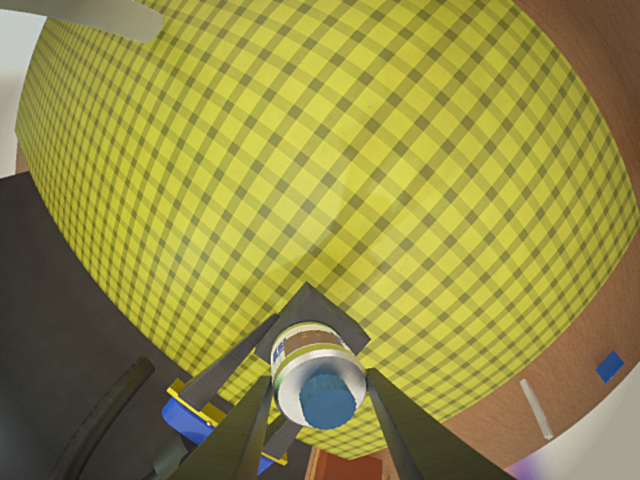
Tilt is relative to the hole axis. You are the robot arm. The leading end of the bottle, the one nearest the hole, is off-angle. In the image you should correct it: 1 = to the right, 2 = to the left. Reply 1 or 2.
1

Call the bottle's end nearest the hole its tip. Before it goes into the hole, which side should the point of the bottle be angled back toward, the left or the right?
It should be angled back toward the right.

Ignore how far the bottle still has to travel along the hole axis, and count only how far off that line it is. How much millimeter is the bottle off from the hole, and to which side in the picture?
1.5 mm to the left

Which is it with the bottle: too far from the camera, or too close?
Too close to the camera, 10.7 mm.
